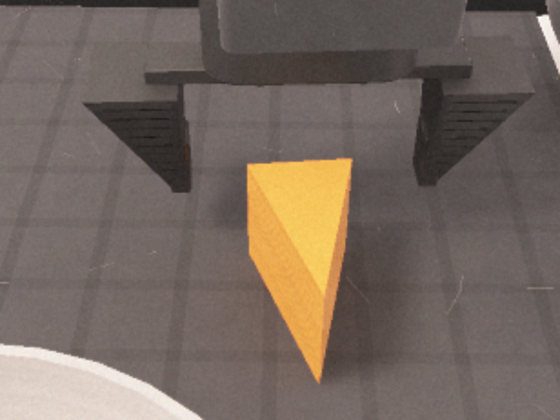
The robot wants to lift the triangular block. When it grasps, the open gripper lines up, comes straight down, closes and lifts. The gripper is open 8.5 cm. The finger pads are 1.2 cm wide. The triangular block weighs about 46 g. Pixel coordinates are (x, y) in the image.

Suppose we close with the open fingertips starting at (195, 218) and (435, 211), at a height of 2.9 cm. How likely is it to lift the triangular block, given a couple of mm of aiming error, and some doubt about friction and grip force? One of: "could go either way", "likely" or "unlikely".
likely
